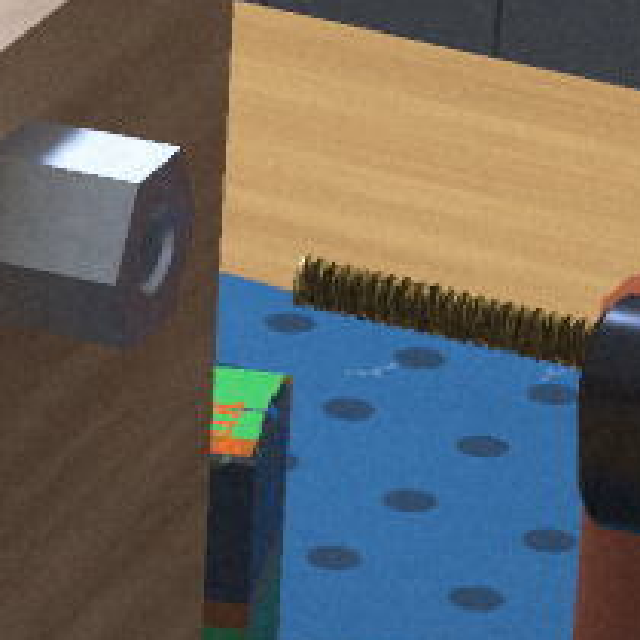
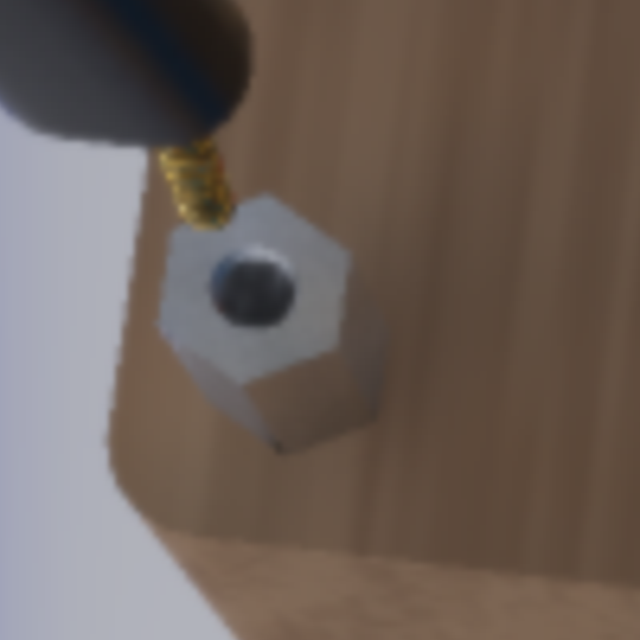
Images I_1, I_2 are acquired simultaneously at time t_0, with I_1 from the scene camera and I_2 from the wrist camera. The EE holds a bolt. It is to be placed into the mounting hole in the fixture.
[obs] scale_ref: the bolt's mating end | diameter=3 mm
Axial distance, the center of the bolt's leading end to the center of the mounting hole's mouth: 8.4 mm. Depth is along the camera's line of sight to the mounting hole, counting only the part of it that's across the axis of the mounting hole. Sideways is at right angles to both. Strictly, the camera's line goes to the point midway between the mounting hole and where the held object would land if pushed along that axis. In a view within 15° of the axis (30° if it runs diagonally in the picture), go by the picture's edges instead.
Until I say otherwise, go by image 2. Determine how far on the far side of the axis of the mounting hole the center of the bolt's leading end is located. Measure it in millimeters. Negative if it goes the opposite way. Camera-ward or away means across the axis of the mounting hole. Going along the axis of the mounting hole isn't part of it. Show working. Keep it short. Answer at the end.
Image 2: leading end at [208, 209], mounting hole at [254, 288]
Image 1: leading end at [298, 279], mounting hole at [156, 249]
Let g be the gap along the axis, d the offset away from image 2's camera, and s the offset to the right in image 2
s ≈ 0.0 mm
In image 2 it looks 4.3 mm out along the axis: 0.52 g + 0.85 d = 4.3
In image 1 it looks 7.9 mm out along the axis: 0.94 g + 0.17 d + 0.3 s = 7.9
Solving: g = 8.4 mm, d = -0.1 mm
=> -0.1
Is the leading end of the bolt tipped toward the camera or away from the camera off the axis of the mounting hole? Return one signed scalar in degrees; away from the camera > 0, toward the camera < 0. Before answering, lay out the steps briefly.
If it were straight, the bolt would be seen about 33° from end-on
It's seen about 36° from end-on
Its tail end leans 36 - 33 = 3° away from the camera, so its leading end points toward the camera
=> -3
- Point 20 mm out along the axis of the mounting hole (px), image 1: [497, 319]
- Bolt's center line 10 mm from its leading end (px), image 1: [475, 319]
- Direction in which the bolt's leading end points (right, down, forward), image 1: [-0.96, -0.22, 0.19]
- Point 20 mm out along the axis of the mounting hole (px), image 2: [134, 82]
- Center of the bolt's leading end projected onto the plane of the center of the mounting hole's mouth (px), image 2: [254, 289]
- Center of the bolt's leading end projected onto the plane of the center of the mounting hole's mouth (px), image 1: [155, 250]
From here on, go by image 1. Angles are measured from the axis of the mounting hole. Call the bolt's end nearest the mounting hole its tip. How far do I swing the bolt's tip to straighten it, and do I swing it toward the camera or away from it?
8°, away from the camera
